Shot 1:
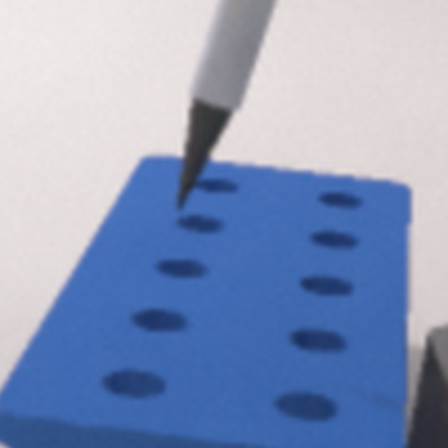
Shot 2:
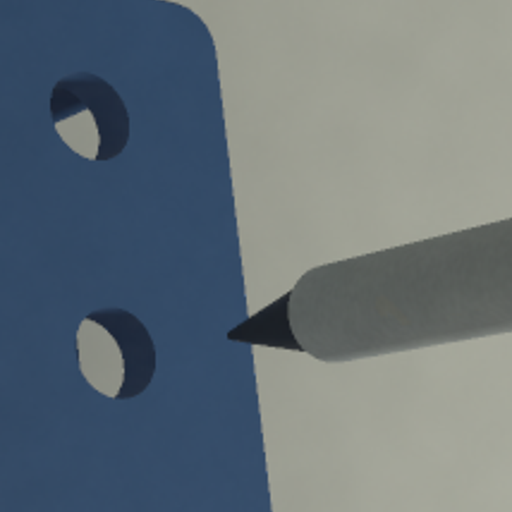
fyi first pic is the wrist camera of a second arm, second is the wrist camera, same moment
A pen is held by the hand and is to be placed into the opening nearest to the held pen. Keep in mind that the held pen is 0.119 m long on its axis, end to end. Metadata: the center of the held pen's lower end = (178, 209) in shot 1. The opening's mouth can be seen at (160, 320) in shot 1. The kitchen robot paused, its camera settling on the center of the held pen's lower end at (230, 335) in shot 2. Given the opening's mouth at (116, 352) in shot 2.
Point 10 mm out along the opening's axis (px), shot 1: (164, 267)
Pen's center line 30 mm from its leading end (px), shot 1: (232, 47)
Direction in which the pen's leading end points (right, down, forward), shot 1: [-0.31, 0.94, 0.15]
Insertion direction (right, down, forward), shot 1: [-0.08, 0.97, 0.25]
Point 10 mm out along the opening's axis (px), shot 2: (175, 333)
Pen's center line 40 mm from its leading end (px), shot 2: (449, 288)
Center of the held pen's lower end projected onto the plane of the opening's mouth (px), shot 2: (109, 375)
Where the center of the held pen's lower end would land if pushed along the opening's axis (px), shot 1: (169, 316)

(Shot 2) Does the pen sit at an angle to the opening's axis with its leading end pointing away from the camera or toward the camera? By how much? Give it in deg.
Away, 14°

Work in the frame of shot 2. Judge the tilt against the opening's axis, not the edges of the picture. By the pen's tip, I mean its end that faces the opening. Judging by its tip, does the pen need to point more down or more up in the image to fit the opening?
down

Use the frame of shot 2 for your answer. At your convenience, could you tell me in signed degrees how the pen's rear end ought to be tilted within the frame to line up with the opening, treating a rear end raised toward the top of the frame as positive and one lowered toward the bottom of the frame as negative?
+3°

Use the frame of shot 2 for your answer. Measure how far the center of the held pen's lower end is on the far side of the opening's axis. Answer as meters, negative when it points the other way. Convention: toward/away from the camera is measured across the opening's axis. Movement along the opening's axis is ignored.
-0.0020
